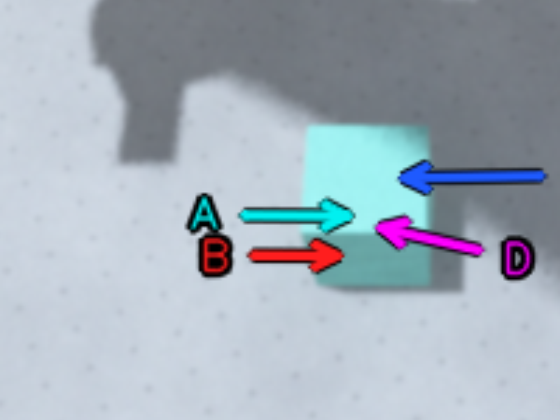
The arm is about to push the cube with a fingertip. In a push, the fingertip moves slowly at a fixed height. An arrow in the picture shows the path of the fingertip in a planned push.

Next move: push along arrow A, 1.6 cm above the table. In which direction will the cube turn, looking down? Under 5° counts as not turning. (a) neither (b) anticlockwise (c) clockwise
a
